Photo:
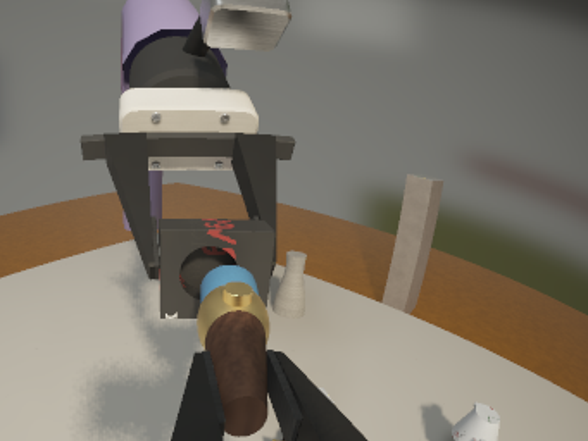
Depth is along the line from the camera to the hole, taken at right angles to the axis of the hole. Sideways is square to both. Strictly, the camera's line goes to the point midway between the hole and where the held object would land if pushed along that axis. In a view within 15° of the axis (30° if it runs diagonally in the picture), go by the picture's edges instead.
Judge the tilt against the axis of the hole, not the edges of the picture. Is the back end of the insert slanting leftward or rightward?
It slants leftward.

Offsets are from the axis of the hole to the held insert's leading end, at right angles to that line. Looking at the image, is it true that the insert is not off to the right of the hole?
No

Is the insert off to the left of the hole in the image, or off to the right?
It's off to the right.

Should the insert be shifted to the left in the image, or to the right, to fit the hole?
It should be shifted to the left.

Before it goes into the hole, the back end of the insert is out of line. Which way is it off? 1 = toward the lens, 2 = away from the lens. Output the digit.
2
